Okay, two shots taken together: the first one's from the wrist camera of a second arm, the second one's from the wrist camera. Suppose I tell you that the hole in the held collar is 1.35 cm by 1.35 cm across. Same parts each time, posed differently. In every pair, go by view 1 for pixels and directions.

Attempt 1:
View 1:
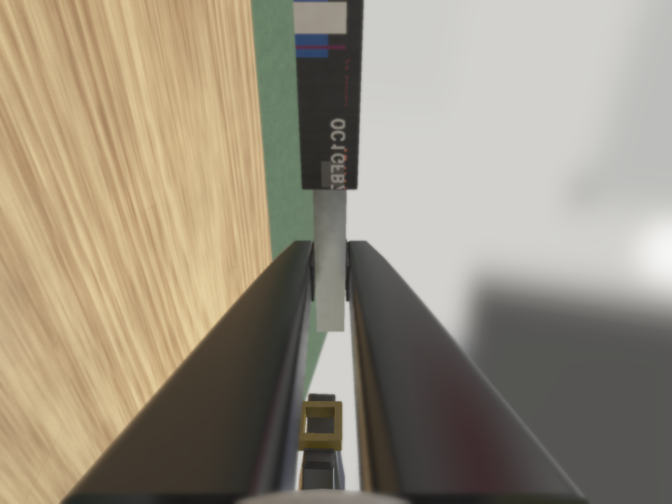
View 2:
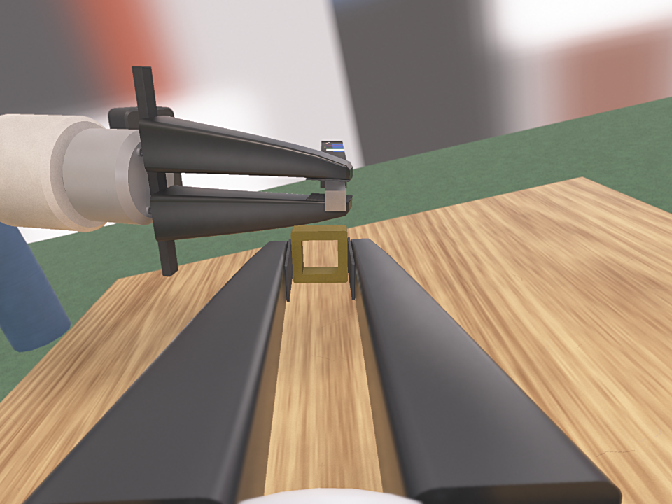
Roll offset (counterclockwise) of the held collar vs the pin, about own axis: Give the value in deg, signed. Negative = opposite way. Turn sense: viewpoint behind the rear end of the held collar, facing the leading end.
1
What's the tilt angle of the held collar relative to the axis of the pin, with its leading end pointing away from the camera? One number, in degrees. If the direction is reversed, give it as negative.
1
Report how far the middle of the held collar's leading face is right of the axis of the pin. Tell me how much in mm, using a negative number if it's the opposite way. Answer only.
-5.5
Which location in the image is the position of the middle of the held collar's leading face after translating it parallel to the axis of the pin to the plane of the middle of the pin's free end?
(316, 334)
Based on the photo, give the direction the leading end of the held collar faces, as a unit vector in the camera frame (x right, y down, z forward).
[-0.03, -0.84, -0.55]
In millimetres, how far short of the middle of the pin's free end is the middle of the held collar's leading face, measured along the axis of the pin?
53.1 mm

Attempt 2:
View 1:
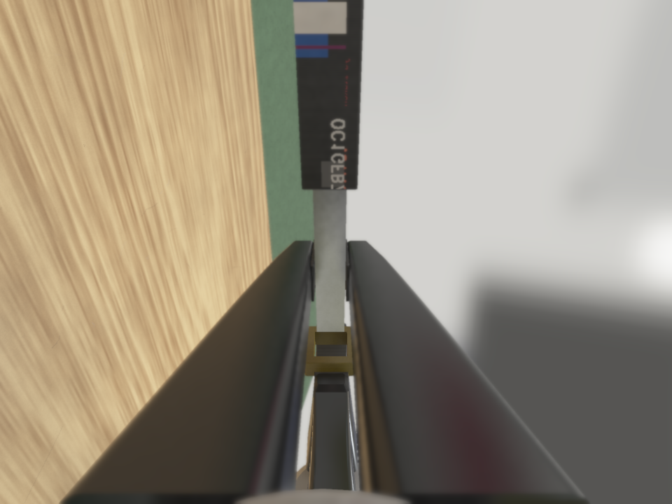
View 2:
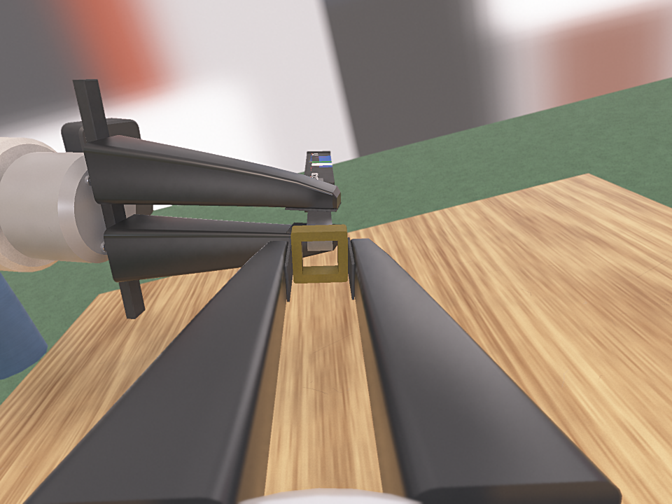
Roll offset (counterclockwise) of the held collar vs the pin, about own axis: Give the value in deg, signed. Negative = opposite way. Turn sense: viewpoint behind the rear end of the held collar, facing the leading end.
0
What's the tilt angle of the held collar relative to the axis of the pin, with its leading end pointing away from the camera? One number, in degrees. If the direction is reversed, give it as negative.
0
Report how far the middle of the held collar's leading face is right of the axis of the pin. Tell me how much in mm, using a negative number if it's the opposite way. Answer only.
0.0
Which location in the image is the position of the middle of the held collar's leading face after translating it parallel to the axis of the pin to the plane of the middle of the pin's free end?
(330, 322)
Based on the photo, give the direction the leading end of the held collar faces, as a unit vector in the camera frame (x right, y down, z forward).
[0.00, -0.82, -0.57]
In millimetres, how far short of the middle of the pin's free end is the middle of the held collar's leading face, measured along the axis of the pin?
11.8 mm

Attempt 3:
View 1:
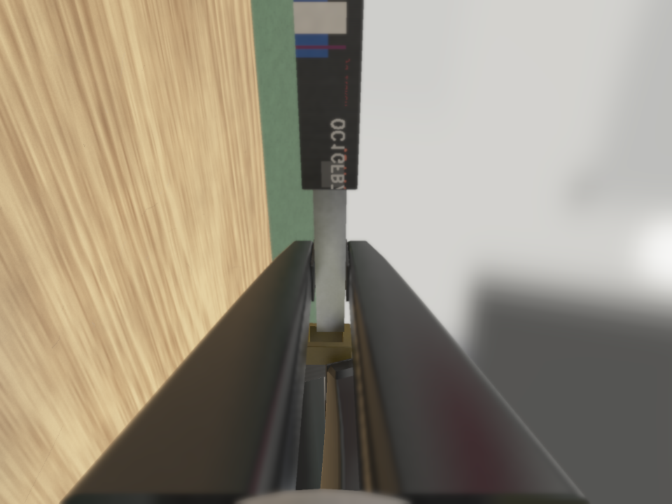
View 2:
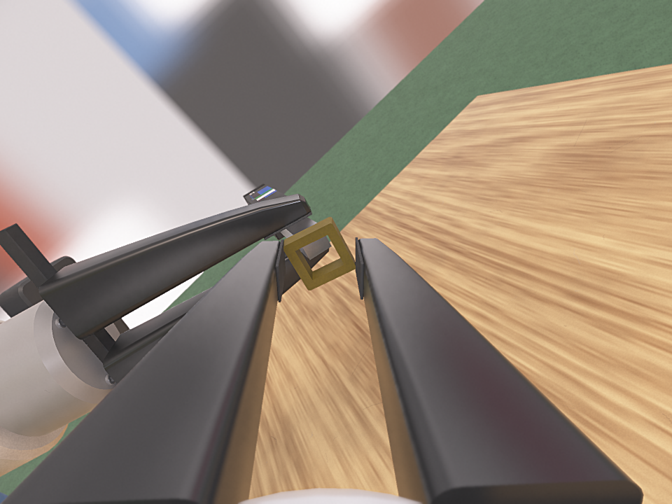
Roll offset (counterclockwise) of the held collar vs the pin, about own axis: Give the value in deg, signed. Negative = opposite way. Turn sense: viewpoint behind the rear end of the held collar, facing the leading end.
0
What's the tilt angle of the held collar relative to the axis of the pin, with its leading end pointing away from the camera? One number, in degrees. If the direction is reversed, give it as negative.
18
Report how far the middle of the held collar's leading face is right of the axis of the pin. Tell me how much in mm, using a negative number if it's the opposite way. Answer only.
-1.8
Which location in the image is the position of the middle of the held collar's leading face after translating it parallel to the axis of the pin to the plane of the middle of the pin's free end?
(326, 323)
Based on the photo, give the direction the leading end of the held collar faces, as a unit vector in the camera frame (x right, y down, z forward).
[0.02, -0.96, -0.28]
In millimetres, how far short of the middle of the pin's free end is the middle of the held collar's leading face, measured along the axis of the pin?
5.9 mm

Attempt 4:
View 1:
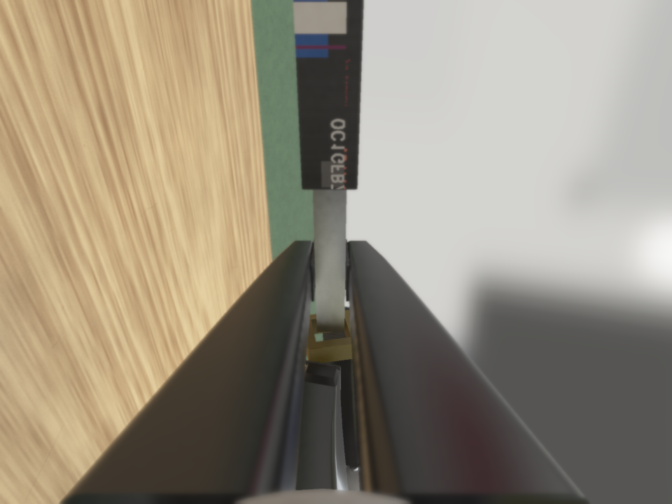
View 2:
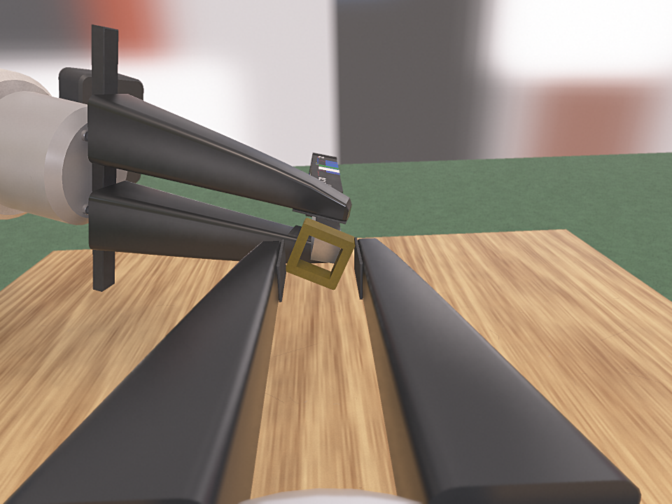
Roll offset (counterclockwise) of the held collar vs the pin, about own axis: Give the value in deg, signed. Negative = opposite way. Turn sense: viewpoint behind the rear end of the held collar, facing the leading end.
-11
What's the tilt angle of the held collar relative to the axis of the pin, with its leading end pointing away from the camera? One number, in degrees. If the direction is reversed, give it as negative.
5
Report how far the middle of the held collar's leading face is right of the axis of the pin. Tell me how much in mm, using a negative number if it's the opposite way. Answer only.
-0.1
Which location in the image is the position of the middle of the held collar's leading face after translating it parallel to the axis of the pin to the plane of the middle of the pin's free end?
(330, 325)
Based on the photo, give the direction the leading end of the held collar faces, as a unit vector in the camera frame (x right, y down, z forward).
[-0.01, -0.87, -0.49]
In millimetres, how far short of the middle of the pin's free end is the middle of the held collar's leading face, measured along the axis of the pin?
1.2 mm

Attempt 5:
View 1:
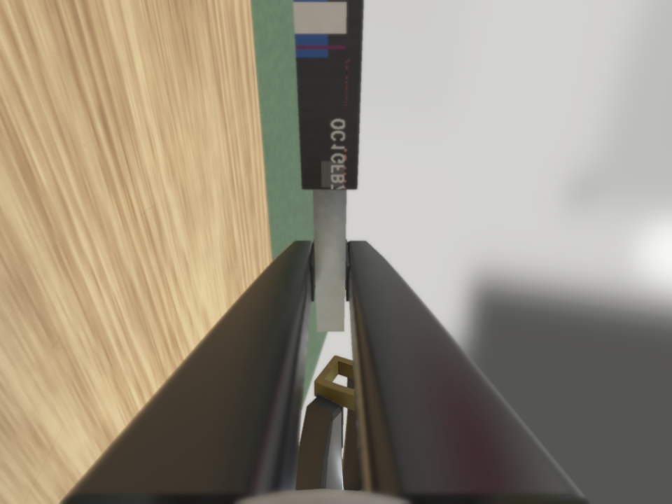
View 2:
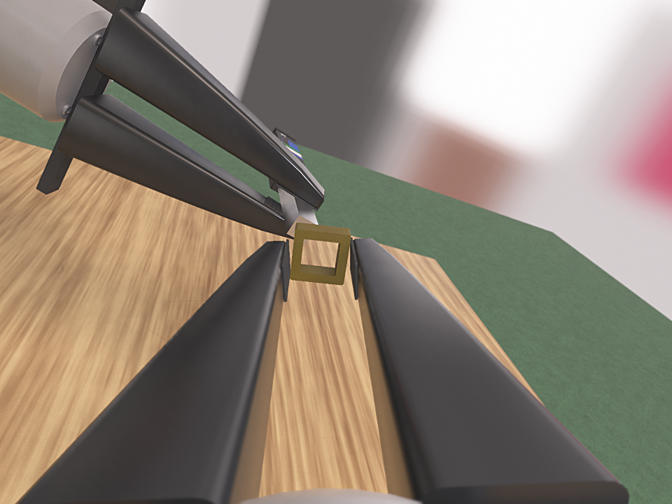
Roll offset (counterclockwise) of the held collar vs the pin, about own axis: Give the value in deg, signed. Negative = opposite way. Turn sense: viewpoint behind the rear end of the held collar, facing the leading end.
26
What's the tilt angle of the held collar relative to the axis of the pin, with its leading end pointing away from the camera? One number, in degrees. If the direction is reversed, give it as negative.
10
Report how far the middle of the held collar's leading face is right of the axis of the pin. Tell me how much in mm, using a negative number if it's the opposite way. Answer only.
6.3
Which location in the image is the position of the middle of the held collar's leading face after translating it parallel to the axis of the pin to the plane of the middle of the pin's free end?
(346, 322)
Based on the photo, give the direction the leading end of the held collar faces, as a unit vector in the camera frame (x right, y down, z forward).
[0.00, -0.91, -0.42]
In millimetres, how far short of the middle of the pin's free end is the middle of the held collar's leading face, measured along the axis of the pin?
30.4 mm
